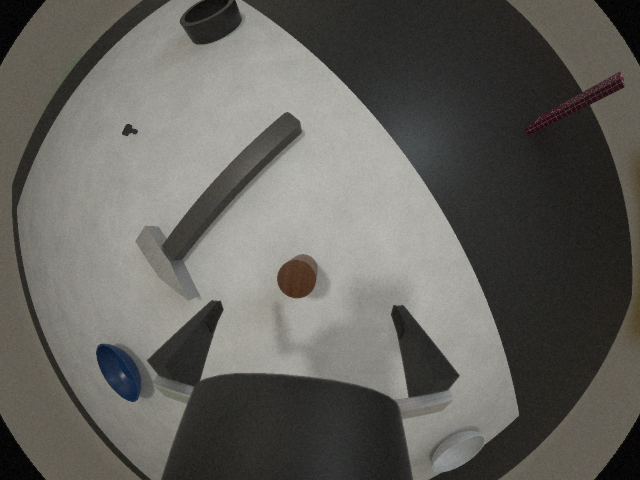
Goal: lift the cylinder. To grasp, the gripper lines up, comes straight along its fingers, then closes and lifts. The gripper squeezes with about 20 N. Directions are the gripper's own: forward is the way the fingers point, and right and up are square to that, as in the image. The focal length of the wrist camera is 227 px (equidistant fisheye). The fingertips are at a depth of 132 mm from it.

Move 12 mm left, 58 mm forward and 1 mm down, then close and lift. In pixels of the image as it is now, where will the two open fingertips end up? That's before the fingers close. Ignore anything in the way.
(233, 260) and (360, 262)

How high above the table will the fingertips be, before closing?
49 mm

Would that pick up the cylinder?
Yes

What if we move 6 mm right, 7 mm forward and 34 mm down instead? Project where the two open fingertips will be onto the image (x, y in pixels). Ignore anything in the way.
(244, 333) and (388, 336)

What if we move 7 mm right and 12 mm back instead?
(226, 319) and (408, 322)

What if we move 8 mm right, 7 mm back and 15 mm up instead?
(224, 293) and (412, 297)

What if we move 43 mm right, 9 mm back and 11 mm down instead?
(286, 332) and (449, 325)
